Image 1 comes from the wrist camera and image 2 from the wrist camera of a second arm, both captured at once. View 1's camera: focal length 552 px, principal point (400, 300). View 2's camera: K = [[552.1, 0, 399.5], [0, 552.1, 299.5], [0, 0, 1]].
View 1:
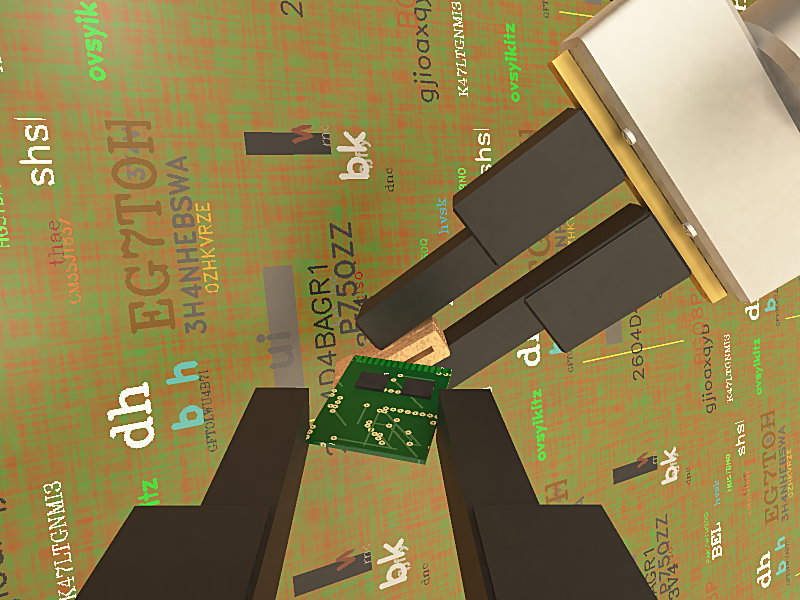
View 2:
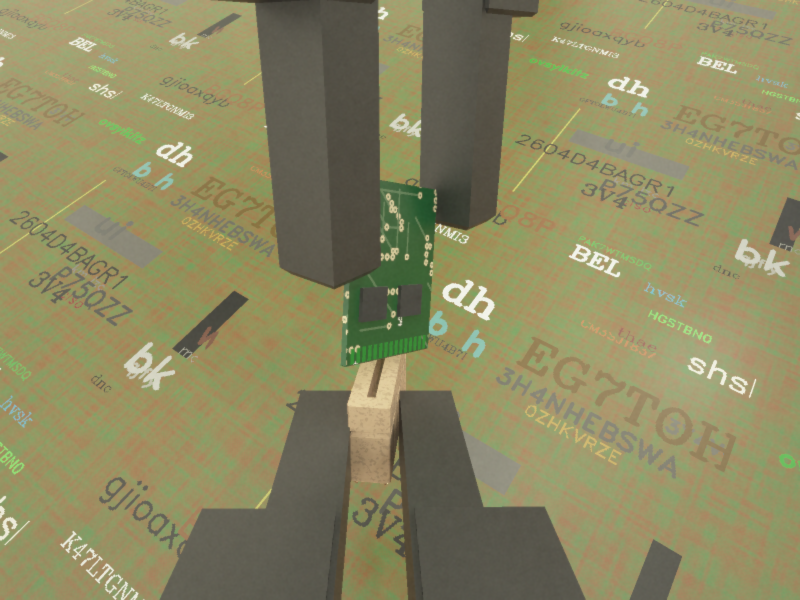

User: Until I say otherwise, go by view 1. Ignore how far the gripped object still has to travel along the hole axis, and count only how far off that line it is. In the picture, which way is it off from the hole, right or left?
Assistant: right
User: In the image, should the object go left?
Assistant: Yes
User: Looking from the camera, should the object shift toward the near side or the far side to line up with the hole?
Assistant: Far side
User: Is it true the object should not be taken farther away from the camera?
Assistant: No
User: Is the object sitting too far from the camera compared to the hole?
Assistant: No
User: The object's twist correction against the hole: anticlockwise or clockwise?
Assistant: The twist correction is anticlockwise.
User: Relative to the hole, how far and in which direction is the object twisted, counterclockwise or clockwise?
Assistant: It's twisted 32° clockwise.
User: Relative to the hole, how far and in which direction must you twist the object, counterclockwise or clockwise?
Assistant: Twist it 32° counterclockwise.
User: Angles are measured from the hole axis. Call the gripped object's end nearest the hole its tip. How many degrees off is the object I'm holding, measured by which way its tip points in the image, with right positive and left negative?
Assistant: 17°
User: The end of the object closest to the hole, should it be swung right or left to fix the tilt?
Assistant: It should be swung left.
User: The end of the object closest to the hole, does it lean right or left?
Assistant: It leans right.
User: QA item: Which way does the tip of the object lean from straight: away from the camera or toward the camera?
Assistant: The tip leans 8° toward the camera.
